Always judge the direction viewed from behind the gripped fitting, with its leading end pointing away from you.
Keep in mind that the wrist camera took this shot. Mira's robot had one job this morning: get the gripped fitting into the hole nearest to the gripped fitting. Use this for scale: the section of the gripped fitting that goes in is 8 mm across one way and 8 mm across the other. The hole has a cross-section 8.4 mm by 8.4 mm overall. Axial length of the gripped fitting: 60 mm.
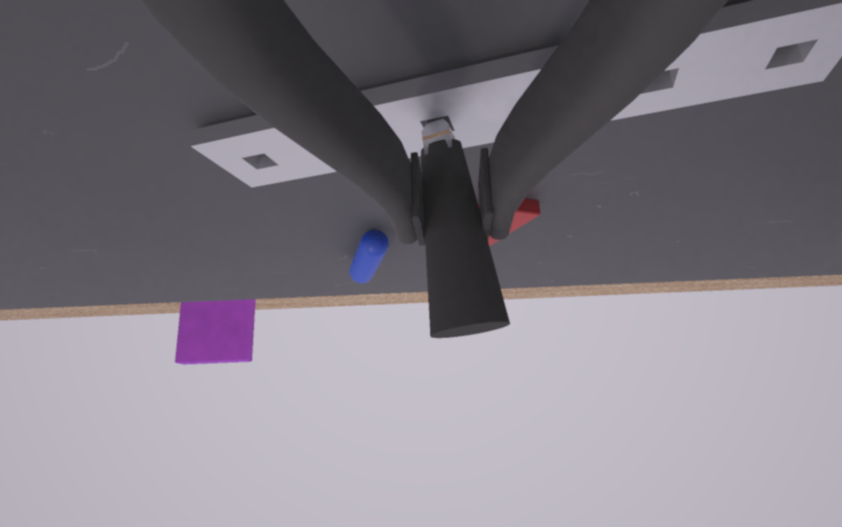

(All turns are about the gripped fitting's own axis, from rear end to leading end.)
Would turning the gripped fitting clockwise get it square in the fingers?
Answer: Yes

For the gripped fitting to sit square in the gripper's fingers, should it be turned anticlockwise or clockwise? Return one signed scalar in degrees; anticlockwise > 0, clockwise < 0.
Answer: -14
